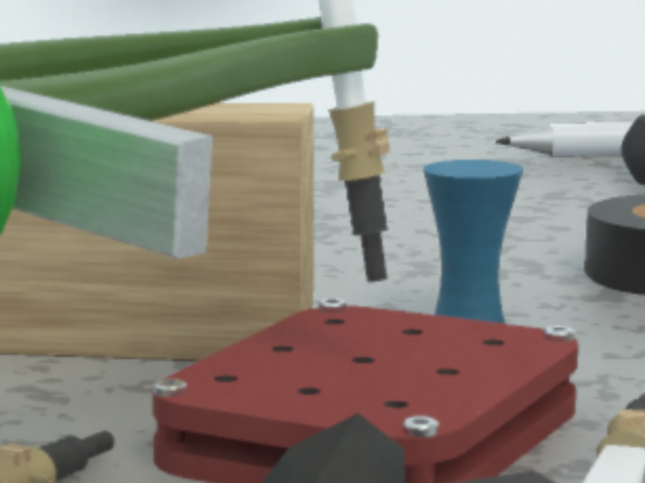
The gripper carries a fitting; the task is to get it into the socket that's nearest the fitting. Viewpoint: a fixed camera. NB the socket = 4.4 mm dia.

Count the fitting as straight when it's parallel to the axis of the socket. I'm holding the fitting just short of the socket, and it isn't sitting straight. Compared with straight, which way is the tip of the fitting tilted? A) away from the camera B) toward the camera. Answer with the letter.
B
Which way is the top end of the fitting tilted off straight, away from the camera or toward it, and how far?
Away from the camera, 5 degrees
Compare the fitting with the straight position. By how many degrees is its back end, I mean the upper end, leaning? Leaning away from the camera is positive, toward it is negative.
+5°
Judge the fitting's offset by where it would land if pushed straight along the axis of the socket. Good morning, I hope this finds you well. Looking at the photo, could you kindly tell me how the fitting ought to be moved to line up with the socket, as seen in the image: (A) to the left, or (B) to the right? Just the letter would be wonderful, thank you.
A
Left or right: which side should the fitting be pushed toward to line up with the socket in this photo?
left
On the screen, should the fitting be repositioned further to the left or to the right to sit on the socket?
It should be repositioned further to the left.
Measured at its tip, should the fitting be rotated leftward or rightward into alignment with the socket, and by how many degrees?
Leftward, 9°
